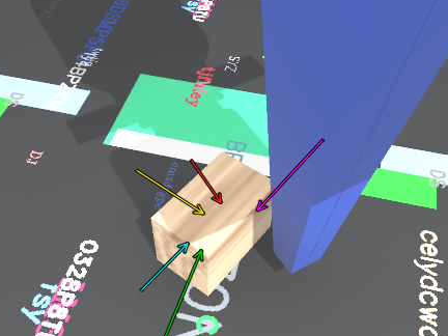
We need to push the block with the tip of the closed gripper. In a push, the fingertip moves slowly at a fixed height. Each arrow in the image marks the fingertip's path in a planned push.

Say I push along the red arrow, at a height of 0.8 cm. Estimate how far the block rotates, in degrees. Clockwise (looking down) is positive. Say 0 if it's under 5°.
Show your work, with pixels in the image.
The push goes from (191, 160) to (220, 202).
In the image, it goes mostly down.
The center of mass is at (215, 222). Projected to the push's height, it's at (215, 229).
The push's line passes right of the center of mass.
Pushing down, right of the center of mass, turns it clockwise.
Answer: 23
